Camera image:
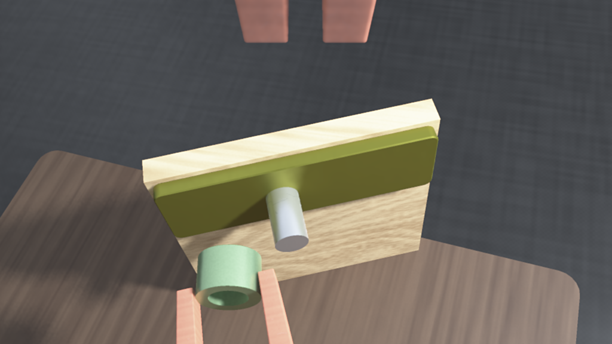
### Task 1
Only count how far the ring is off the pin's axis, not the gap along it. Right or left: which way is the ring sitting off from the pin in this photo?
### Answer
left

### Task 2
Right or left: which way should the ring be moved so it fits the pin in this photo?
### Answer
right

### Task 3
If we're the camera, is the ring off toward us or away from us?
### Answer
toward us

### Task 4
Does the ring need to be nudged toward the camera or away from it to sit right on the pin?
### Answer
Away from it

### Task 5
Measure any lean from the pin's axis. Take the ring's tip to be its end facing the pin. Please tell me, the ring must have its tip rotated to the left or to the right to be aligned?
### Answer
To the left.
